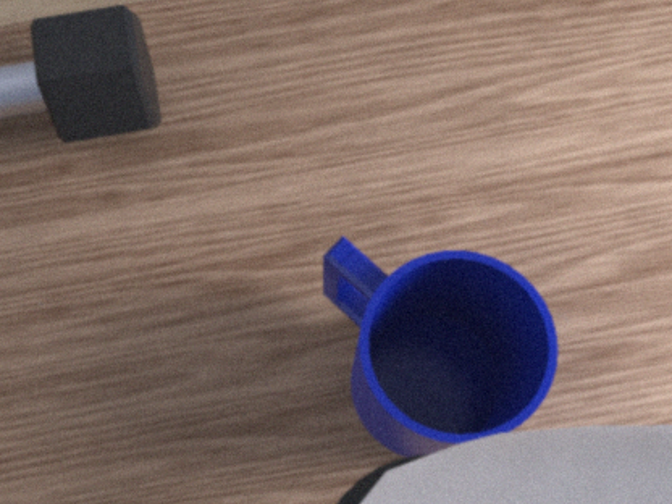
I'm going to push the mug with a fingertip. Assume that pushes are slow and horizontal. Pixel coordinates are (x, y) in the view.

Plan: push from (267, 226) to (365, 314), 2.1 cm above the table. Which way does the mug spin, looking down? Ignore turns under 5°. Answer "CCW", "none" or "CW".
none
